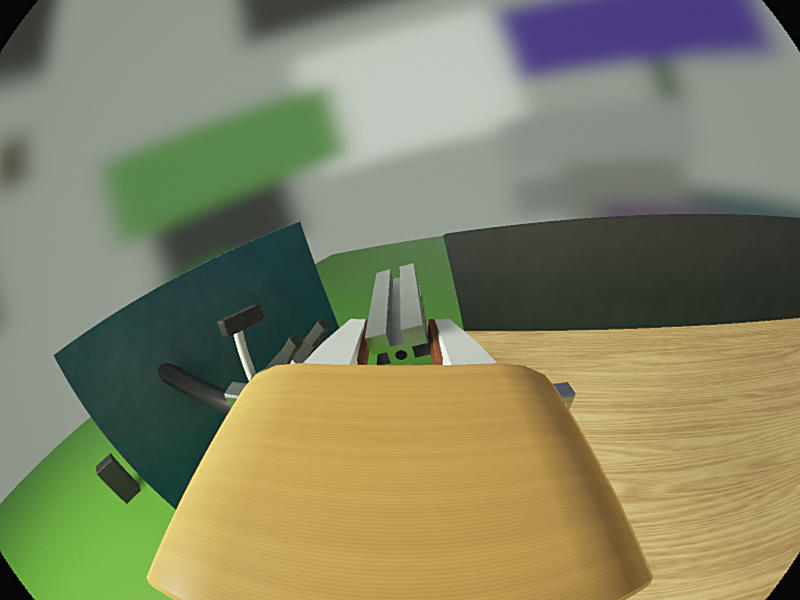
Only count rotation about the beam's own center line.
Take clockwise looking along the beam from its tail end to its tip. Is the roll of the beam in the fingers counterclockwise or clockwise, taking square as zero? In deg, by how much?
counterclockwise, 15.4°
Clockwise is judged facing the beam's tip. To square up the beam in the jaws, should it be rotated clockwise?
no
